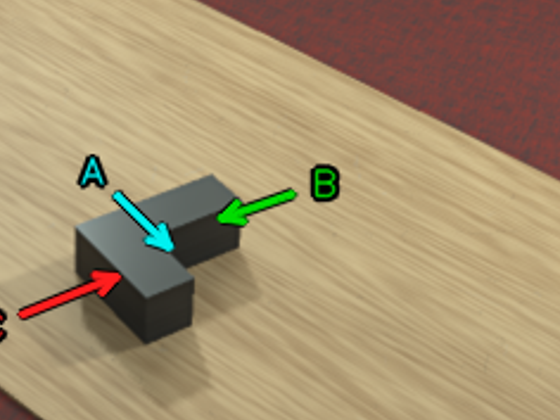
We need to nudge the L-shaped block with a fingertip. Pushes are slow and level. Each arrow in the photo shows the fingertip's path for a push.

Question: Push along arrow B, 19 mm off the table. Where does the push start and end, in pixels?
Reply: From (291, 194) to (222, 218)

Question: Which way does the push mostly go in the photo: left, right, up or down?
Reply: left

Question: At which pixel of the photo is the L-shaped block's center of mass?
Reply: (155, 253)

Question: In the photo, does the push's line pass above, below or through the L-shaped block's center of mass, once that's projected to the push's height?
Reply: Through it

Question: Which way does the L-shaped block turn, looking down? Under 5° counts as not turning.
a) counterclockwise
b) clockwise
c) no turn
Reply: c
